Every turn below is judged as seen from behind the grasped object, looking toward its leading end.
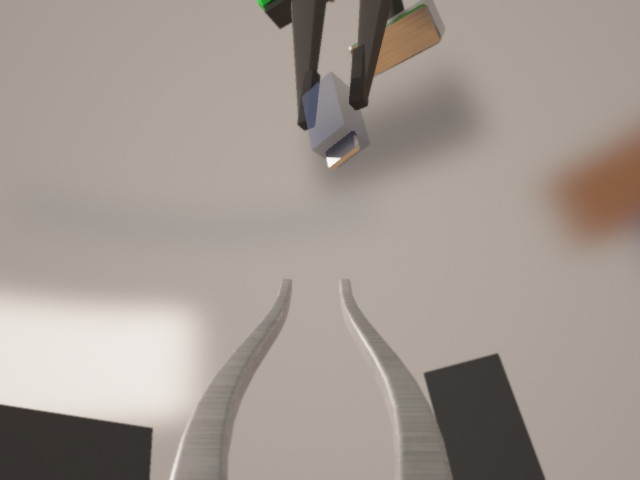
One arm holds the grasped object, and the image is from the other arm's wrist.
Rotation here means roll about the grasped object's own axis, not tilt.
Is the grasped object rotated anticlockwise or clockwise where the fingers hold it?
Clockwise
